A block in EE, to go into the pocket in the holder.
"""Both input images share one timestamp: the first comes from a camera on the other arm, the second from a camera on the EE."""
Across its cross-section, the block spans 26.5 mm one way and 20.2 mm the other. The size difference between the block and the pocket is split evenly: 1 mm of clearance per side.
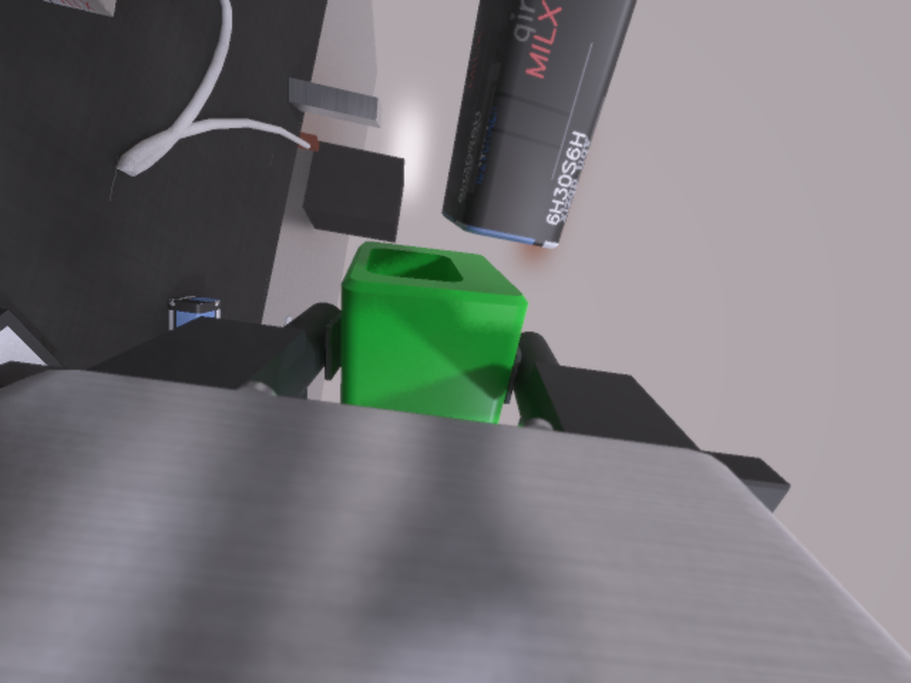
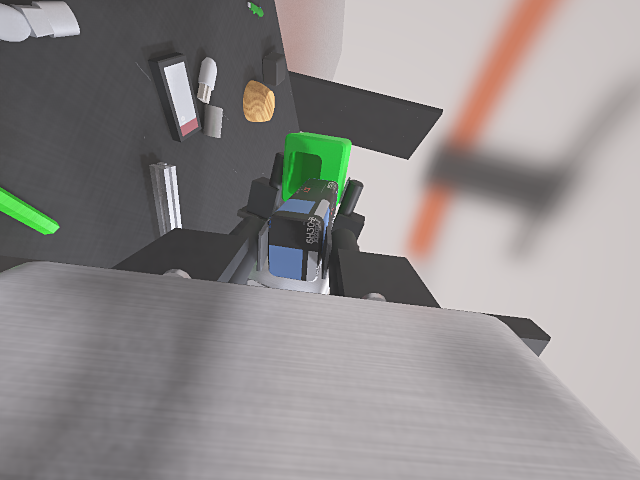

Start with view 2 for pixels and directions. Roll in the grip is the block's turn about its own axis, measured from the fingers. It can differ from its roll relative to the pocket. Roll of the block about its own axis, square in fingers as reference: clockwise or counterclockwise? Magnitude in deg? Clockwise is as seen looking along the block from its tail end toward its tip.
Counterclockwise, 3 degrees
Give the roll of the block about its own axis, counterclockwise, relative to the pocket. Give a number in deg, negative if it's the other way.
3
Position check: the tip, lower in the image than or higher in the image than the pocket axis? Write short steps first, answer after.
Tip at (320, 200), pocket at (303, 175)
Gap along the axis ≈ 11.5 mm
Pushed straight in, it lands at (324, 195)
Its miss has a component of 19.5 px down in the image
Scale that way ≈ 1.5 px/mm
Offset = 19.5 / 1.5 = 13.0 mm
Answer: Lower
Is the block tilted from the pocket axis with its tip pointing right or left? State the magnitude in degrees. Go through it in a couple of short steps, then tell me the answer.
Tip at (320, 200)
50 mm back along its center line: (303, 231)
If it were straight, that would be at (297, 230)
The difference has a component of 6.3 px right
At about 2.15 px/mm, that's 6.3 / 2.15 = 2.9 mm
Its tail end leans asin(2.9 / 50) = 3° that way, so its tip points left
Answer: Left, 3 degrees
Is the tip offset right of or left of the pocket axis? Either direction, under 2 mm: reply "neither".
Right
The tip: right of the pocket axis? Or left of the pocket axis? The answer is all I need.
Right
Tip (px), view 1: (493, 230)
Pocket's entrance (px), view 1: (413, 263)
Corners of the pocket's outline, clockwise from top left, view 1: (371, 246), (448, 255), (466, 283), (363, 273)
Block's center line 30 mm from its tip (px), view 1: (534, 63)
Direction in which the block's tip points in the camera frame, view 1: [-0.20, 0.89, 0.41]
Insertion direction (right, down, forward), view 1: [-0.15, 0.90, 0.42]
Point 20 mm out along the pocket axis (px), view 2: (294, 181)
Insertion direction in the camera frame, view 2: [0.21, -0.41, 0.88]
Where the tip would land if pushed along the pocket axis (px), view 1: (483, 281)
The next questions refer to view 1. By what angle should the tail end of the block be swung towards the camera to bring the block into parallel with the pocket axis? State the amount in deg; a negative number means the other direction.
1
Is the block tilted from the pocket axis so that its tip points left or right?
Left
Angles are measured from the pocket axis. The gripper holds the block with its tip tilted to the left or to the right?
The tip is tilted to the left.
